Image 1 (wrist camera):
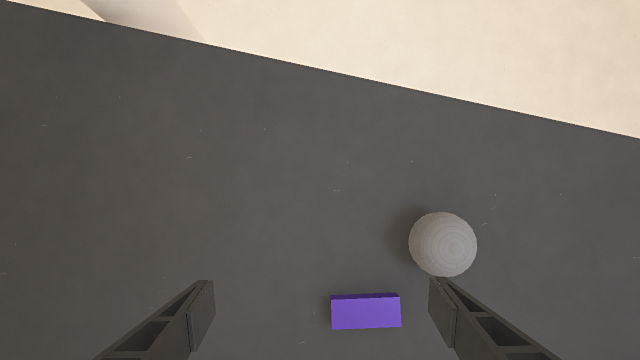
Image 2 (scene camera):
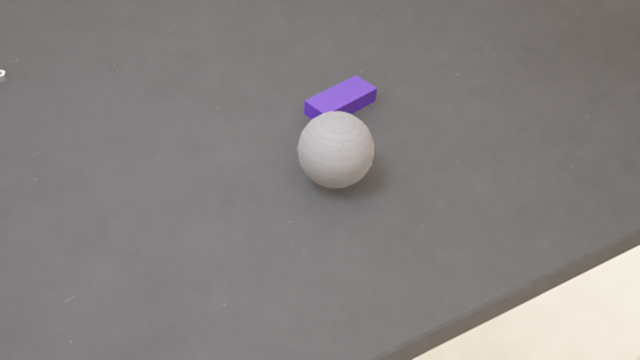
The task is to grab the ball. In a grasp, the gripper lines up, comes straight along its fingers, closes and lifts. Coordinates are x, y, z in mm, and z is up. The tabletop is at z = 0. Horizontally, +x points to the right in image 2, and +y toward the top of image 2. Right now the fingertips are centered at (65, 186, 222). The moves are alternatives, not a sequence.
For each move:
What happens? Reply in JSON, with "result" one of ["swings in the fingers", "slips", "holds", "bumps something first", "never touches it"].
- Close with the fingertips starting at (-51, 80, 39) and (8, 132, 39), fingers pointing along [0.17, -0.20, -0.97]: {"result": "holds"}
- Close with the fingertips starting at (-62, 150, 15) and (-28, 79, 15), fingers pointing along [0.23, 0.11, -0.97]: {"result": "holds"}
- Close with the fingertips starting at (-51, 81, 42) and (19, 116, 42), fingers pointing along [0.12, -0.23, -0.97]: {"result": "slips"}
